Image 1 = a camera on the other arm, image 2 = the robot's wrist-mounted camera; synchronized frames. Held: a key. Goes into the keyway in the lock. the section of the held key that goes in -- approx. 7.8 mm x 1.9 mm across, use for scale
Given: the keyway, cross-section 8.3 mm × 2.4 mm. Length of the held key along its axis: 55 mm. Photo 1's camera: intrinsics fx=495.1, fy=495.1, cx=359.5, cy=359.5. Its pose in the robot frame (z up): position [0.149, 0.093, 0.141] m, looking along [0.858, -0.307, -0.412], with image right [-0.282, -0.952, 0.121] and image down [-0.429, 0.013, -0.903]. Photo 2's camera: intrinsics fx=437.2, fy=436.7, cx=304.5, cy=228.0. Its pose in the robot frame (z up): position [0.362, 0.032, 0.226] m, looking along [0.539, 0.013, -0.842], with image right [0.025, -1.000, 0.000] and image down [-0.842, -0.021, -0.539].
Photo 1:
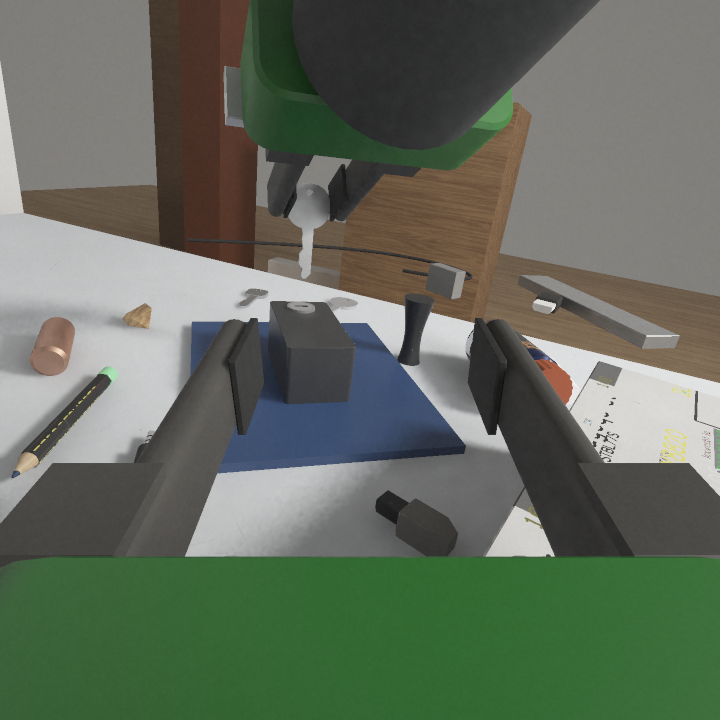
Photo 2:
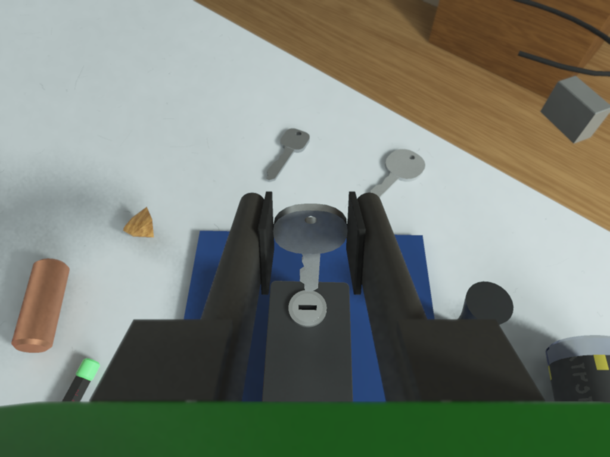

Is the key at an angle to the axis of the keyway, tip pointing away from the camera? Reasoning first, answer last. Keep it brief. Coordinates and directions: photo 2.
If it were straight, the key would be seen about 25° from end-on
It's seen about 29° from end-on
Its back end leans 29 - 25 = 4° away from the camera, so its tip points toward the camera
=> no
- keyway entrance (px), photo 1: [301, 306]
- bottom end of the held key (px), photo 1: [303, 278]
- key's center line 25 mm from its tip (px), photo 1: [306, 236]
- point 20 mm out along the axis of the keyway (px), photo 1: [303, 274]
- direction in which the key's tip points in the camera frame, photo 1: [-0.11, 0.93, 0.35]
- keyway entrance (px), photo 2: [307, 307]
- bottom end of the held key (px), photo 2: [308, 289]
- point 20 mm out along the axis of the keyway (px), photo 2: [307, 288]
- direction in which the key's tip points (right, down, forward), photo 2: [-0.01, 0.60, 0.80]
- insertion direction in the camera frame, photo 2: [0.00, 0.54, 0.84]
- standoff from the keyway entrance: 17.6 mm
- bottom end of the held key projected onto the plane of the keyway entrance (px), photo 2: [308, 306]
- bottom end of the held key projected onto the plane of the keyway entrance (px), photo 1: [301, 305]
